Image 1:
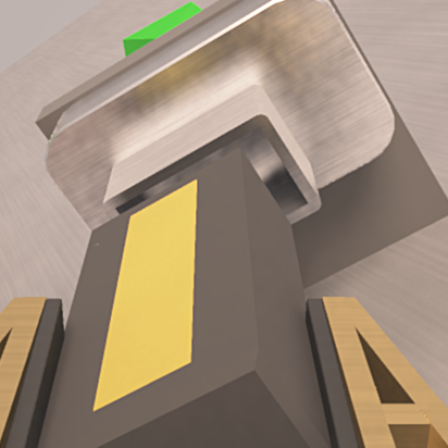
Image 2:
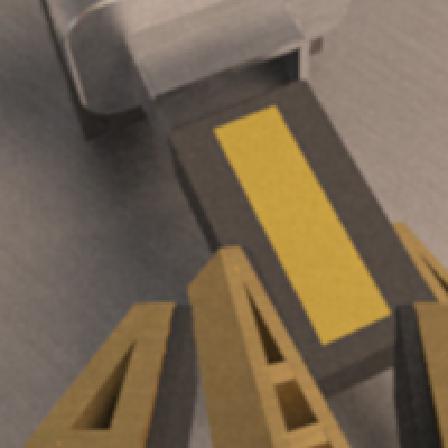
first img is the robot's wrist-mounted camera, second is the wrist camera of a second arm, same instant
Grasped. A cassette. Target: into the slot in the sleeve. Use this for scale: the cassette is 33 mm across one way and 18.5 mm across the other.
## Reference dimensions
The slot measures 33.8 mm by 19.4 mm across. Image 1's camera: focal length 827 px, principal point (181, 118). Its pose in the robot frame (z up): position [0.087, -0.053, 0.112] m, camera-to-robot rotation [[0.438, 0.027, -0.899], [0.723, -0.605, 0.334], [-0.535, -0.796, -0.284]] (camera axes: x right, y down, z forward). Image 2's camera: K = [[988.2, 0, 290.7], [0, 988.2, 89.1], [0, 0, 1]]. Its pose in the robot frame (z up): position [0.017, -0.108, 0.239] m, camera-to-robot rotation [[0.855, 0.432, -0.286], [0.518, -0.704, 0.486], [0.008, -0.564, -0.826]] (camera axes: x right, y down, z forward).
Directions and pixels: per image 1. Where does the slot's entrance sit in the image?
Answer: (211, 205)
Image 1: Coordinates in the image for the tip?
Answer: (191, 223)
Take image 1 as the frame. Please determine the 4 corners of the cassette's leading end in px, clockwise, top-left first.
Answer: (103, 228), (237, 154), (279, 218), (147, 288)
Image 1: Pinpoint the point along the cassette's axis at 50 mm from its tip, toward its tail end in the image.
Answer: (183, 398)
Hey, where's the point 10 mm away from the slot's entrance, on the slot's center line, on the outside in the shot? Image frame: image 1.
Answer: (211, 229)
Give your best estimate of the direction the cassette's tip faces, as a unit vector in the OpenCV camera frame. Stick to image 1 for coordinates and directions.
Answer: [0.03, -0.35, 0.93]
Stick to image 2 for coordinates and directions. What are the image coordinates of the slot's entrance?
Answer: (234, 96)
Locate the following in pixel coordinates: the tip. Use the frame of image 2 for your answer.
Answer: (236, 122)
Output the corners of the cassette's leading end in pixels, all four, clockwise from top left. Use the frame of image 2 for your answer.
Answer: (171, 128), (297, 80), (296, 117), (178, 164)
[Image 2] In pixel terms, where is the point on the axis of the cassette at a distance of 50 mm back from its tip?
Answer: (337, 313)
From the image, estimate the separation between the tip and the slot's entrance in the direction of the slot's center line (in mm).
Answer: 8 mm
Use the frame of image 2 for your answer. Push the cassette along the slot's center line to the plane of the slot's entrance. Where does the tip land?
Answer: (222, 95)
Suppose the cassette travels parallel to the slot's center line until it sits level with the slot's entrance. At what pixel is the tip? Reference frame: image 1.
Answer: (191, 203)
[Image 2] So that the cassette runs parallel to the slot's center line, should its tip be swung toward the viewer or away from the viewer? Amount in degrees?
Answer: toward, 0.1°
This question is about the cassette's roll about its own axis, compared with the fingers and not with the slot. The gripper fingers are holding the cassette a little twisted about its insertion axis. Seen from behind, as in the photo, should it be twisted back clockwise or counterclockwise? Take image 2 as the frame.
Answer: Clockwise
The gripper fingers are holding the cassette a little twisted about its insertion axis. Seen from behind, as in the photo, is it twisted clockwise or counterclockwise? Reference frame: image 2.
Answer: Counterclockwise
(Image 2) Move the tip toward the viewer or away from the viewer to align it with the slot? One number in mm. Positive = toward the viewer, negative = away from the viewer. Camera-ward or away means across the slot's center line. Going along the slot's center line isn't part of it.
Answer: -3
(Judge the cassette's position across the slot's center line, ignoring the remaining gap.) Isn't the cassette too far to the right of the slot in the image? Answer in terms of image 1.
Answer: No
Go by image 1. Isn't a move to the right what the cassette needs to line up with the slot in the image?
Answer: Yes
